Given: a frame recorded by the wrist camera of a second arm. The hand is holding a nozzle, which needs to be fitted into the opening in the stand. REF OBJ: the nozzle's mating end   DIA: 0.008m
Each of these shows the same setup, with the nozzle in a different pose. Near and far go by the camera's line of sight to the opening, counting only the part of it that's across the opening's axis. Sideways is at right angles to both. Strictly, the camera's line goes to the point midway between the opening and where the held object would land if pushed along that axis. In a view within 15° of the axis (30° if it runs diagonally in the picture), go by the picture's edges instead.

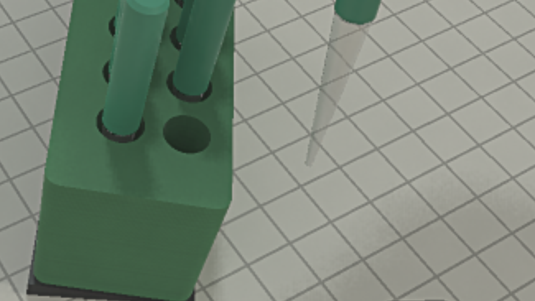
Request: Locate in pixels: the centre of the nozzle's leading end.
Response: [308, 164]
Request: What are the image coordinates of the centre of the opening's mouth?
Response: [186, 134]
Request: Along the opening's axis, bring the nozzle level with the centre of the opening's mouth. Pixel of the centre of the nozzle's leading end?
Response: [306, 168]
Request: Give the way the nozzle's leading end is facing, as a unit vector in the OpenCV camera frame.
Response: [-0.13, 0.74, 0.66]
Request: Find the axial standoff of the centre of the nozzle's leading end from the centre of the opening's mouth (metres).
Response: 0.002 m

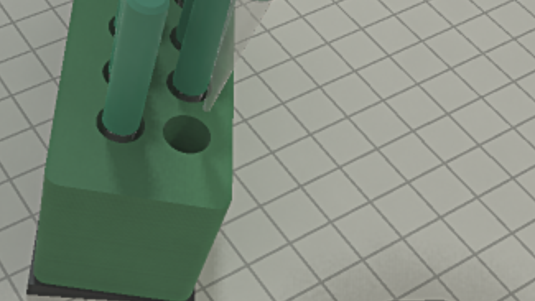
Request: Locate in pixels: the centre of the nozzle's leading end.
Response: [206, 108]
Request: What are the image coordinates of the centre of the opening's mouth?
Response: [186, 134]
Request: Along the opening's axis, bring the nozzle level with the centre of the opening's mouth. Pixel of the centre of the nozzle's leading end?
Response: [197, 136]
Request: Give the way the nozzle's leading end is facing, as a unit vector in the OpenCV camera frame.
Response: [-0.20, 0.49, 0.85]
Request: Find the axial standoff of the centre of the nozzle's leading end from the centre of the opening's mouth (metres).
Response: 0.010 m

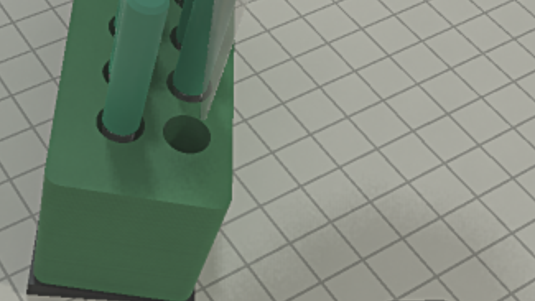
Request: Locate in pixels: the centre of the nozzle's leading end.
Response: [202, 118]
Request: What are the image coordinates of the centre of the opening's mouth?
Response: [186, 134]
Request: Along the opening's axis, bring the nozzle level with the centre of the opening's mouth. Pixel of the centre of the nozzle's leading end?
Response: [197, 132]
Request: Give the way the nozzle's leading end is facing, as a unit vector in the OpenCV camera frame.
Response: [-0.16, 0.69, 0.71]
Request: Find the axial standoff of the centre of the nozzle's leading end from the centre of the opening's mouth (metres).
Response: 0.005 m
